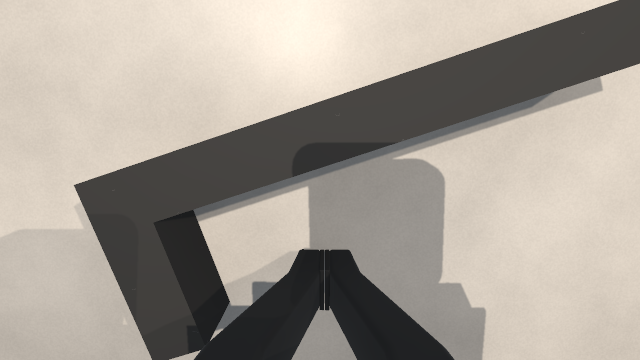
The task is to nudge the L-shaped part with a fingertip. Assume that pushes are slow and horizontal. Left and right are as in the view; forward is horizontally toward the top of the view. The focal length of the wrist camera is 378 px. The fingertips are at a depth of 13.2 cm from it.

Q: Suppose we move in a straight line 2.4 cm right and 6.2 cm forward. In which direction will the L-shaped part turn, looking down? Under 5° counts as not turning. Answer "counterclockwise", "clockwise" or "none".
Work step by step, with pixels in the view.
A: The push goes from (324, 267) to (401, 84).
In the view, it goes mostly up.
The center of mass is at (315, 154).
The push's line passes right of the center of mass.
Pushing up, right of the center of mass, turns it counterclockwise.
Answer: counterclockwise
